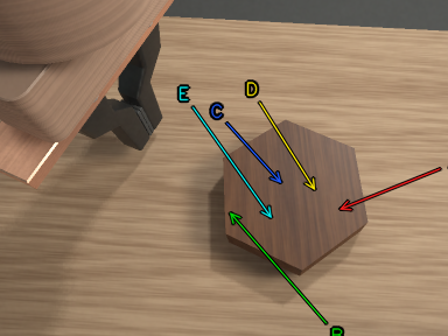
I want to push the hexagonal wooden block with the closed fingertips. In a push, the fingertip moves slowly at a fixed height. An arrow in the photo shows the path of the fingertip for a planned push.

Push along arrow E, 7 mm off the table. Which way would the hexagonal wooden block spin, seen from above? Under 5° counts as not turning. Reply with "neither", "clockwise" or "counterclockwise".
counterclockwise
